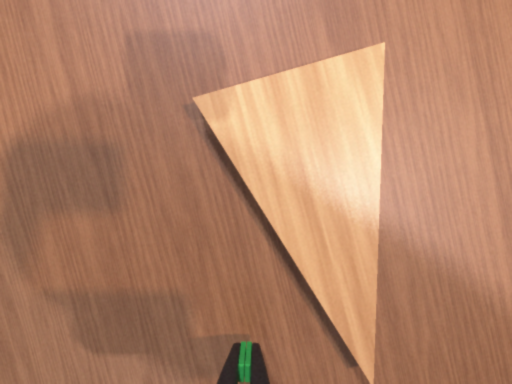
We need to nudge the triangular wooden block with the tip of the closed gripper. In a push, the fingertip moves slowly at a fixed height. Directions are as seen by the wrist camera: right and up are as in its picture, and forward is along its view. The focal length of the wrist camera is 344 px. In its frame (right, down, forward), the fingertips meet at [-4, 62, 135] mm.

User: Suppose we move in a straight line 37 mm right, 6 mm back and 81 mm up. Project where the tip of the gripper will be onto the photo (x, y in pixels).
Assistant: [344, 141]

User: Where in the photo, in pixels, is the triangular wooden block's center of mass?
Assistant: [314, 179]

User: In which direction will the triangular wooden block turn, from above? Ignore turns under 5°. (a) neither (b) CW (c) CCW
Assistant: c

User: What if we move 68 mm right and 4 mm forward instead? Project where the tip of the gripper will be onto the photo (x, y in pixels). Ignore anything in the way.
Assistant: [415, 344]
